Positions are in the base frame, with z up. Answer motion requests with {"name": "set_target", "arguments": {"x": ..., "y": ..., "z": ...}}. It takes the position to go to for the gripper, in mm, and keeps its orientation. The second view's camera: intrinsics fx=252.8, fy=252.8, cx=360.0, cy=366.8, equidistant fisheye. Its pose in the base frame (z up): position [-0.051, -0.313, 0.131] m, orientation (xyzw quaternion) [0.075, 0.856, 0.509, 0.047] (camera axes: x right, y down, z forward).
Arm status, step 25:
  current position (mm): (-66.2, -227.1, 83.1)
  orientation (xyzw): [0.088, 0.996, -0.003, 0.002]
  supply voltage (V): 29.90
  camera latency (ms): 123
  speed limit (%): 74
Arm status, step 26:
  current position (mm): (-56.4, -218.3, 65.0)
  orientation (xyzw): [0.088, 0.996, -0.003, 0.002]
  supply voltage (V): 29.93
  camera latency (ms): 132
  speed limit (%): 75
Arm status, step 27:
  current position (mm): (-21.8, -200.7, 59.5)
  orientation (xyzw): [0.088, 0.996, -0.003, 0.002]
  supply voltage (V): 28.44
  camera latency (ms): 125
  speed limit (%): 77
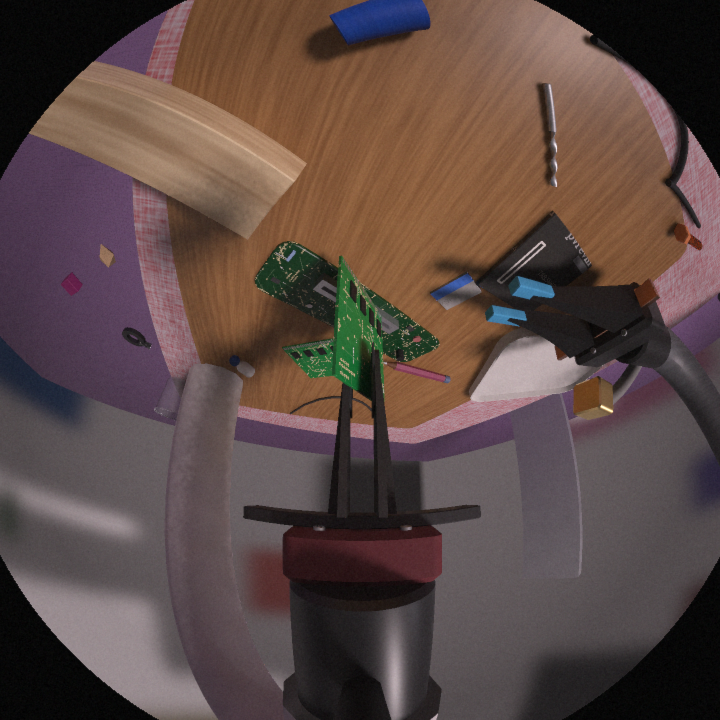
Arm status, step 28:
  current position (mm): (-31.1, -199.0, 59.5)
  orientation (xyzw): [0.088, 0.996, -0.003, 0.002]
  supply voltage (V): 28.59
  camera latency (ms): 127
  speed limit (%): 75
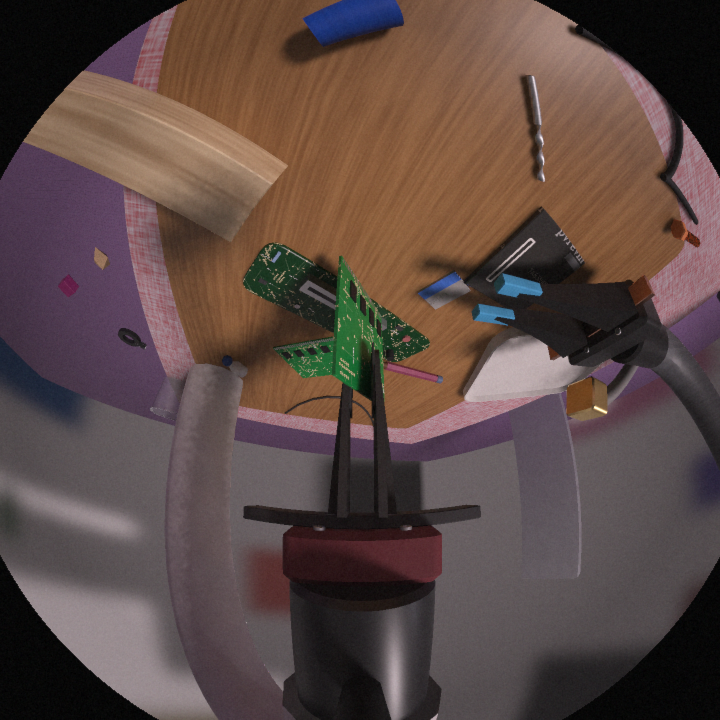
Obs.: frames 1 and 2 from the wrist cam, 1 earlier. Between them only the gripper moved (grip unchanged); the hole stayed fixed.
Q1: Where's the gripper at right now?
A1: (-31.1, -199.0, 59.5)
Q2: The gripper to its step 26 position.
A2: {"name": "set_target", "arguments": {"x": -56.4, "y": -218.3, "z": 65.0}}
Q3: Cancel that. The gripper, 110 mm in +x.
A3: {"name": "set_target", "arguments": {"x": 78.9, "y": -199.0, "z": 59.5}}
